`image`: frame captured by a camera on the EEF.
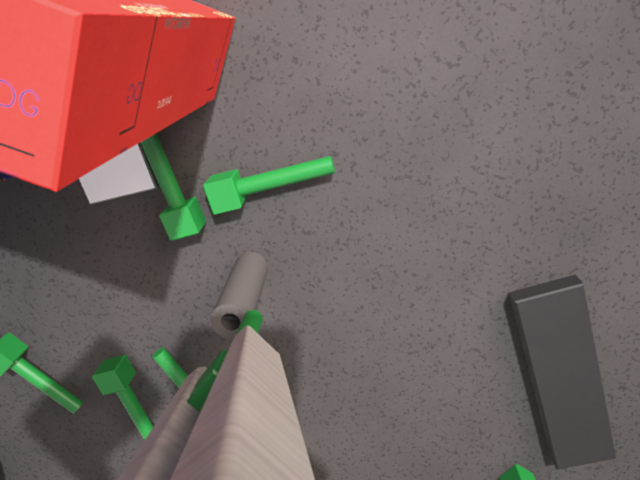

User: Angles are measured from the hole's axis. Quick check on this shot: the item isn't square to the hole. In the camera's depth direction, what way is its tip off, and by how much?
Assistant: Away from the camera, 7.8°

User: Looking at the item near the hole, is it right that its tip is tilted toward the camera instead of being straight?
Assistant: No

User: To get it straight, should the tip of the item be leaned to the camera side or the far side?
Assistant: Lean it 7.8° to the camera side.

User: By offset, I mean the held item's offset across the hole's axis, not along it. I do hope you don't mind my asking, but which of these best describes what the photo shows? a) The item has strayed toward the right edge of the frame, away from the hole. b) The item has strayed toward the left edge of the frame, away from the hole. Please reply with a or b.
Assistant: a

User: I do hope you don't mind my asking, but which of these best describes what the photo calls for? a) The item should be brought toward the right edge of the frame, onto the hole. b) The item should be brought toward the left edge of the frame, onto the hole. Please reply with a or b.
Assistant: b

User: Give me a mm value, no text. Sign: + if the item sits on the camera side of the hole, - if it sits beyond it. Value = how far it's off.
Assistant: 4.1

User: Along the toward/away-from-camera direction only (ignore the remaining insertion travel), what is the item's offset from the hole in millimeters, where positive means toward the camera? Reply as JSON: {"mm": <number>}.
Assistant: {"mm": 4.1}
